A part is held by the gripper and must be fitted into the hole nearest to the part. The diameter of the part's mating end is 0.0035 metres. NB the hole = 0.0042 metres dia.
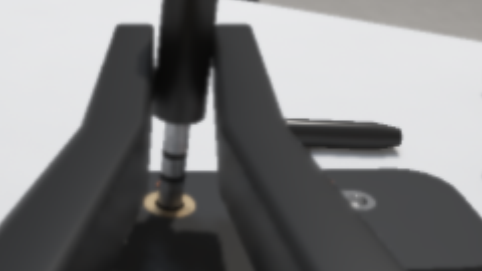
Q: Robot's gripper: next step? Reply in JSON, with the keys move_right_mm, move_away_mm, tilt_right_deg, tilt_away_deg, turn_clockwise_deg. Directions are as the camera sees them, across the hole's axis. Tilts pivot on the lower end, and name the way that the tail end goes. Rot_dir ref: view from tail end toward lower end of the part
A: {"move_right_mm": 0.0, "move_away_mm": 0.3, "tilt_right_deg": -1, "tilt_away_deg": 2, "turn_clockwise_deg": 0}
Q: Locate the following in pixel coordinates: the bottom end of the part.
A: (169, 203)
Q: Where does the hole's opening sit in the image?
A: (169, 204)
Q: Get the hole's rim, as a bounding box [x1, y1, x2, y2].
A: [154, 196, 184, 211]
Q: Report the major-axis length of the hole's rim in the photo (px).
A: 30 px
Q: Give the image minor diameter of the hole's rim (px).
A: 15 px
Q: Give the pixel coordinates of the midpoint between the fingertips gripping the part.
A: (183, 56)
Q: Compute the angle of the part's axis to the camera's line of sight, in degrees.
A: 58.8°
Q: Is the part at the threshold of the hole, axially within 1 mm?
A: Yes
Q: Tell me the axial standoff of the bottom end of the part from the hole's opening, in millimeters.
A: 0 mm
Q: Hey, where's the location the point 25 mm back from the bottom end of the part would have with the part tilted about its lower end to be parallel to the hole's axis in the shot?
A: (184, 34)
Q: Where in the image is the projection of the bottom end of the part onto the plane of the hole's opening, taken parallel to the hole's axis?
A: (169, 205)
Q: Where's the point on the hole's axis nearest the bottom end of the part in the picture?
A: (169, 202)
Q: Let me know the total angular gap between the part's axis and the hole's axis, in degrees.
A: 2.1°
